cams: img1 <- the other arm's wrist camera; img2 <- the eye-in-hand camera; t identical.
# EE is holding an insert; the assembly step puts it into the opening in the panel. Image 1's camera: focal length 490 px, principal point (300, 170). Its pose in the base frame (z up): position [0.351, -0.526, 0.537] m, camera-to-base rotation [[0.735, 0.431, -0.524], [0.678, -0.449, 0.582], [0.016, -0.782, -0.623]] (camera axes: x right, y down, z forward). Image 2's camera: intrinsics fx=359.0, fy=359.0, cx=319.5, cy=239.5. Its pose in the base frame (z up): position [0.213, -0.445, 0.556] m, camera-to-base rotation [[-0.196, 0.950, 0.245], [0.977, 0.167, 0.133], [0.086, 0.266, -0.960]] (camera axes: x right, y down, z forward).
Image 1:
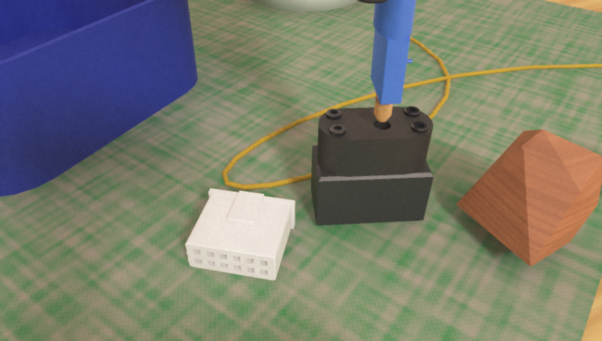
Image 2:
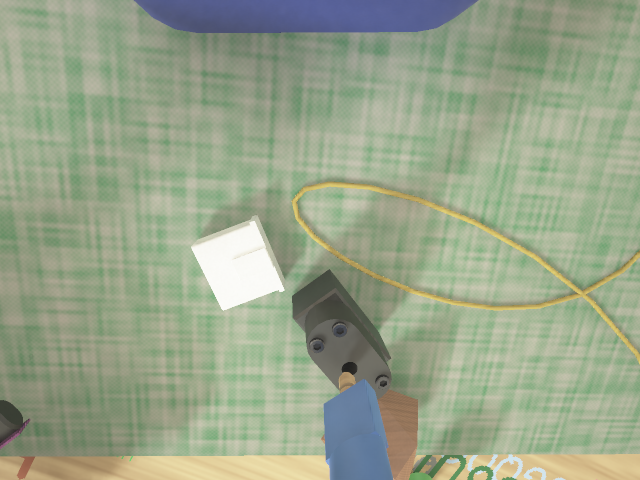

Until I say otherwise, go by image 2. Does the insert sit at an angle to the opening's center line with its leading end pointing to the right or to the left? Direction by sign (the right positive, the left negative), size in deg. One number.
+4
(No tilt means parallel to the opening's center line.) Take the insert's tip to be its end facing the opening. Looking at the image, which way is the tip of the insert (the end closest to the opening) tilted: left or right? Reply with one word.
right
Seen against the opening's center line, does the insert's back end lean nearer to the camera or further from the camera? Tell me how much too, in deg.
1° nearer
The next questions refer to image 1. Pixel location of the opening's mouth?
(382, 124)
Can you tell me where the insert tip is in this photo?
(382, 119)
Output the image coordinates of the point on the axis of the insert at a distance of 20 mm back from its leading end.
(388, 61)
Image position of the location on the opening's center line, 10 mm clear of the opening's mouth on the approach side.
(386, 97)
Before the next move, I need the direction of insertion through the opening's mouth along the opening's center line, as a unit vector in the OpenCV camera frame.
[-0.02, 0.78, 0.62]
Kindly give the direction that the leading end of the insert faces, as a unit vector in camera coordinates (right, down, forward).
[0.02, 0.74, 0.67]
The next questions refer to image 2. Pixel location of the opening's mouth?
(349, 368)
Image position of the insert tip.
(346, 375)
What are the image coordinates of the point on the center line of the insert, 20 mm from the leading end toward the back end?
(352, 421)
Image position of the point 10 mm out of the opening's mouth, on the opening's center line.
(354, 388)
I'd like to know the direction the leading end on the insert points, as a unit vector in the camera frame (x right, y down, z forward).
[-0.02, -0.27, 0.96]
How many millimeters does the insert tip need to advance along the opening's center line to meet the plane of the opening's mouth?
3 mm
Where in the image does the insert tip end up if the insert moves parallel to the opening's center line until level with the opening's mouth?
(344, 369)
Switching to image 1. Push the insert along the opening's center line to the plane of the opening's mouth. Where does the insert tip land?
(380, 127)
